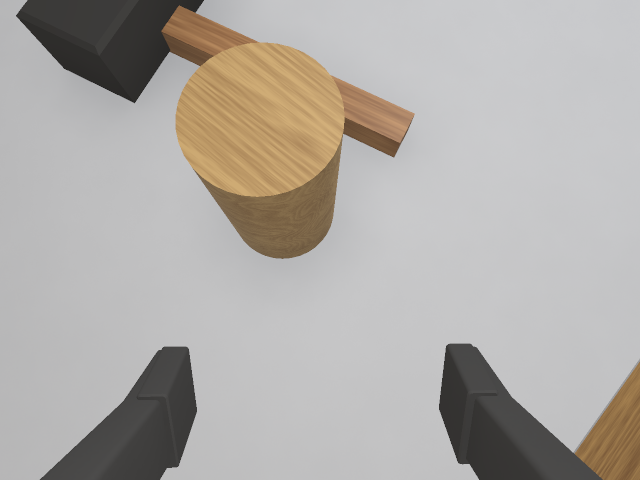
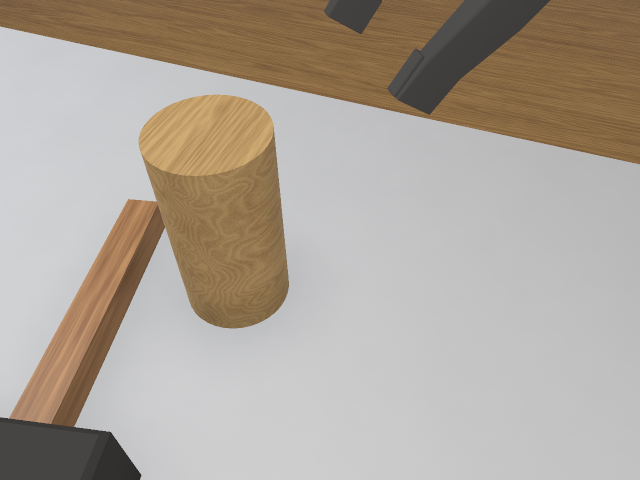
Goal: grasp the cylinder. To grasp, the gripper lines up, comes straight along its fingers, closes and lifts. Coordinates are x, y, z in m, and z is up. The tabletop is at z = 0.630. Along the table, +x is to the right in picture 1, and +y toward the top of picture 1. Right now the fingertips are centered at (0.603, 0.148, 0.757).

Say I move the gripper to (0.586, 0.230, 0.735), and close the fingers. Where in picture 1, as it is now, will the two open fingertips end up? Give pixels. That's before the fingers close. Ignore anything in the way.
(177, 164) and (370, 162)

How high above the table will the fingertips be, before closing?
0.105 m

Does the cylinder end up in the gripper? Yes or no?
Yes

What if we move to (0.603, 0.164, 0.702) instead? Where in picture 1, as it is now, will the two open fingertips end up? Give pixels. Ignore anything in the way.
(229, 333) and (406, 331)

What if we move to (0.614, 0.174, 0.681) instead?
(260, 315) and (419, 313)
